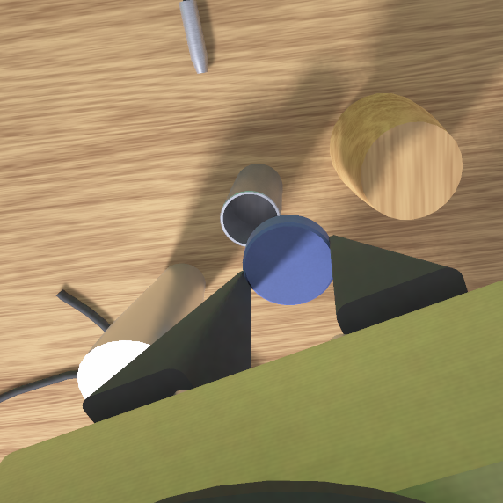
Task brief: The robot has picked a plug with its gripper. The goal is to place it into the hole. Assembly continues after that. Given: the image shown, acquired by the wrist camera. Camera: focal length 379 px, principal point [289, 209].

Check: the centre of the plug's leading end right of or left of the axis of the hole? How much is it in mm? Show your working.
Leading end at [289, 237], hole at [250, 220]
Gap along the axis ≈ 11.1 mm
Pushed straight in, it lands at [289, 227]
Its miss has a component of 39.5 px right
Scale that way ≈ 2.19 px/mm
Offset = 39.5 / 2.19 = 18.0 mm
Answer: right, 18.0 mm
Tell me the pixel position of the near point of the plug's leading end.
[292, 215]
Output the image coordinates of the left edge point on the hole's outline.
[222, 216]
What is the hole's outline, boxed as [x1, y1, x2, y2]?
[223, 194, 277, 245]
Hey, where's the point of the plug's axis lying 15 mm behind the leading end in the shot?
[289, 253]
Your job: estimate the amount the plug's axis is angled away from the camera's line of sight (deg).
25°
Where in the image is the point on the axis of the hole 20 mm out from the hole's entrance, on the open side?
[245, 239]
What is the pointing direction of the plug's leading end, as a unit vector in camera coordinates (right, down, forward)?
[0.00, -0.35, 0.94]
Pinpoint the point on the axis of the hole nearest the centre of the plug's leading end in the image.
[247, 230]
